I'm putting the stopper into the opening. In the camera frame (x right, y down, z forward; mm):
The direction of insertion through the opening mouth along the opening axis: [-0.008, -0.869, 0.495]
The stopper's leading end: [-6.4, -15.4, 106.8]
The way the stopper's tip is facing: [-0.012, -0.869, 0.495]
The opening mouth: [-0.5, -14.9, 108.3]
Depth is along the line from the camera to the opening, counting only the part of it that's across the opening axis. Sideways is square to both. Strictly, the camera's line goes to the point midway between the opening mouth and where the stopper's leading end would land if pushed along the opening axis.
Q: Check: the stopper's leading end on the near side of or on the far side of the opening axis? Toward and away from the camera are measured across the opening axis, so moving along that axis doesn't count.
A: near side
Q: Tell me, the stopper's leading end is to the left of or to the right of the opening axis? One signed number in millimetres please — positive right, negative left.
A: -5.9
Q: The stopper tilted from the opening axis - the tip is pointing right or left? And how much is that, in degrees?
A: 0 degrees
